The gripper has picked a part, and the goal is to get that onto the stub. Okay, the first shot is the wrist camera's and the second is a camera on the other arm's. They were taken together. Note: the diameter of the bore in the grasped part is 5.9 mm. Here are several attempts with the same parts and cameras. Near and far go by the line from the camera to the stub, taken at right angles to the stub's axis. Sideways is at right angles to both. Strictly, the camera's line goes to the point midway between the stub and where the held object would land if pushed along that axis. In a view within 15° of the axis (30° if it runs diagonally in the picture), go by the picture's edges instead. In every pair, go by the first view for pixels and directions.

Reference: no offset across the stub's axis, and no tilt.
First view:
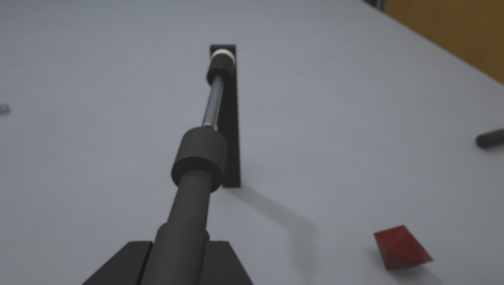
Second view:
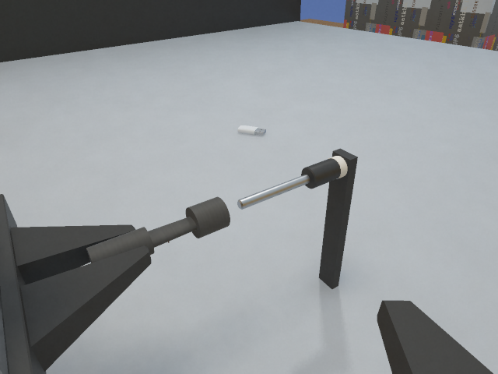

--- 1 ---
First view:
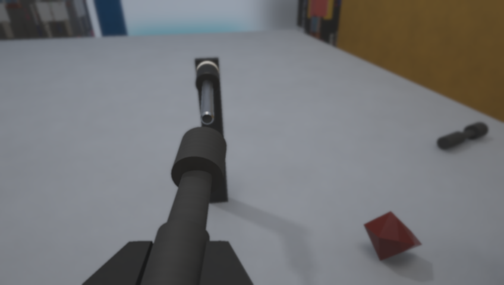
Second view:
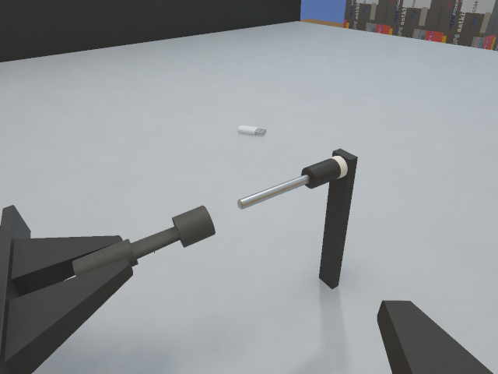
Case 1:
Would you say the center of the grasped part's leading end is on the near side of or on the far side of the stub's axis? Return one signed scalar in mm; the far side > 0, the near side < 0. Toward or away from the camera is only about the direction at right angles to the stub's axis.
2.8
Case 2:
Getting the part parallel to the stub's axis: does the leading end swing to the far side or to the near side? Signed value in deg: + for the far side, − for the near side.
8
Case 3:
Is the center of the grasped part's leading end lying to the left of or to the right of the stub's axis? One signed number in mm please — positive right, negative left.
-0.8
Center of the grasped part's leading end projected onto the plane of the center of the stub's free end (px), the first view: [204, 125]
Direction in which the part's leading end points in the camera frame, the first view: [0.00, -0.59, 0.81]
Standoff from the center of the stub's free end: 17.3 mm

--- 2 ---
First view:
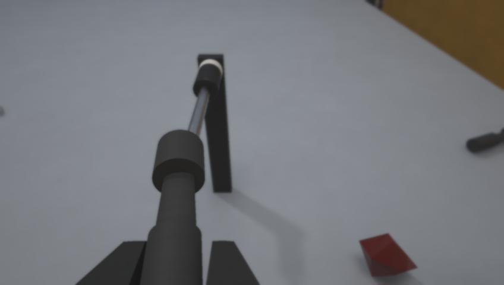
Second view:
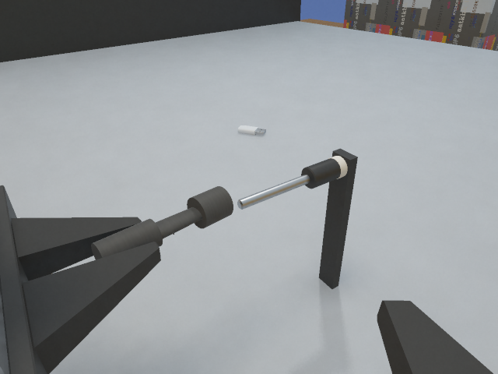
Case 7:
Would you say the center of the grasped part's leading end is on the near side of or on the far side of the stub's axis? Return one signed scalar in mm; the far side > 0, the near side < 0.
-4.6
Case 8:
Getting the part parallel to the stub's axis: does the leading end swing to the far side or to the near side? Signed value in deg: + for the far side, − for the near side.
-5
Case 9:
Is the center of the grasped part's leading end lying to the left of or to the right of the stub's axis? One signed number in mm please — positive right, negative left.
-2.8
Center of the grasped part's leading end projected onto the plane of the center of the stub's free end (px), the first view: [185, 134]
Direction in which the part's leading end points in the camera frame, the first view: [-0.16, -0.56, 0.81]
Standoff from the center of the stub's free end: 8.4 mm
